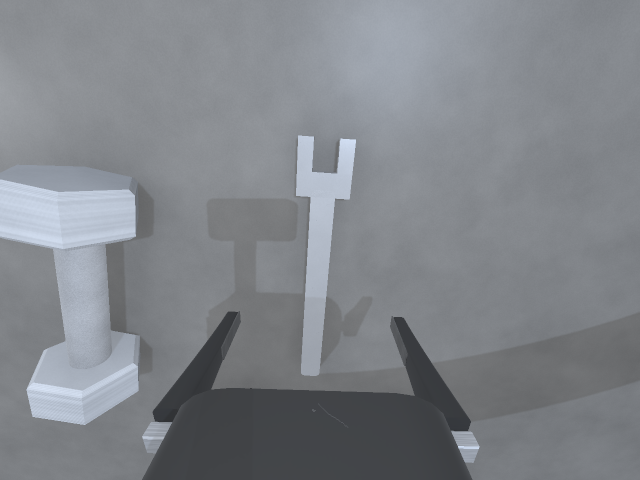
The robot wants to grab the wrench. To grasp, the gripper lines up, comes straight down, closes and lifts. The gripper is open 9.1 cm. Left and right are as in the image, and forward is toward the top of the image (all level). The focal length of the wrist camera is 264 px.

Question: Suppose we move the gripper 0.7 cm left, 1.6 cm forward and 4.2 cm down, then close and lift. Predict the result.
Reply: It's held firmly, and lifts cleanly.

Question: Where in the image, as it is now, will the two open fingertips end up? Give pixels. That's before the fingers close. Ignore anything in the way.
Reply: [245, 261] and [369, 266]
